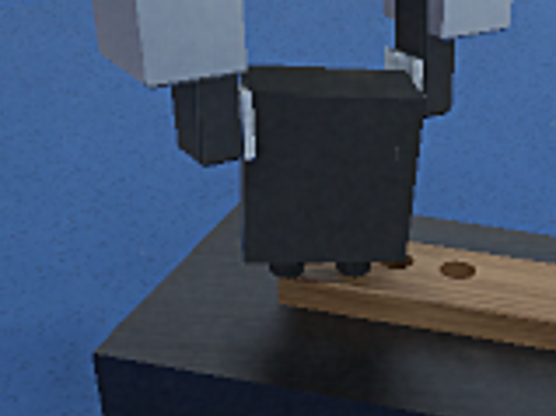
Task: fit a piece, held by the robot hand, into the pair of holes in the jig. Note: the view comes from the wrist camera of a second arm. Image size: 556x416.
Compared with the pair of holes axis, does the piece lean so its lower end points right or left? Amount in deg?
left, 4 degrees

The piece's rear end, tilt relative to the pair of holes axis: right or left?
right

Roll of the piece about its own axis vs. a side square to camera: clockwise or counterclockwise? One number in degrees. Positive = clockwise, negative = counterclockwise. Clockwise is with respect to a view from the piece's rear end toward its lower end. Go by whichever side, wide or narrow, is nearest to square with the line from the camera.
-10

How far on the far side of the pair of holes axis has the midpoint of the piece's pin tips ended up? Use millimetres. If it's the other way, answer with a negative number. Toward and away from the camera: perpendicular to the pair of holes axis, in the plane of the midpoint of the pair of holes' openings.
-6

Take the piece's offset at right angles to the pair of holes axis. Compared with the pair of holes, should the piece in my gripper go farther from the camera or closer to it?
It should go farther from the camera.

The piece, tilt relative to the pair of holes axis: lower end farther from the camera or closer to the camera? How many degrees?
farther, 1 degree

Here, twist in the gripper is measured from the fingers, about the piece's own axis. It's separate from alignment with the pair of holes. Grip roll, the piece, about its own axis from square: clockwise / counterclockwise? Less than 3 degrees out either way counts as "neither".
clockwise

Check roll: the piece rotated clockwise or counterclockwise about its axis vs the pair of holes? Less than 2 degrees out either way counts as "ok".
counterclockwise

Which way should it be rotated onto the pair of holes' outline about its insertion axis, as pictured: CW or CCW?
CW

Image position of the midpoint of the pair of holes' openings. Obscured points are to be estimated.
(426, 265)

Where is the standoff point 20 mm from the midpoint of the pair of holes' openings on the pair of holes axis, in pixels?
(430, 194)

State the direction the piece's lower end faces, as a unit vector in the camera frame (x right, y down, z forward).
[-0.14, 0.84, 0.53]

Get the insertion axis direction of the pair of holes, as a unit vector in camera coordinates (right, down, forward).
[-0.07, 0.85, 0.52]

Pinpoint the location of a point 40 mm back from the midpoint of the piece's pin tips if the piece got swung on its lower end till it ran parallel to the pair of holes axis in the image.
(318, 115)

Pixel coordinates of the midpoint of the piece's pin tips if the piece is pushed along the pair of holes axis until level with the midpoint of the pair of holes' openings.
(320, 273)
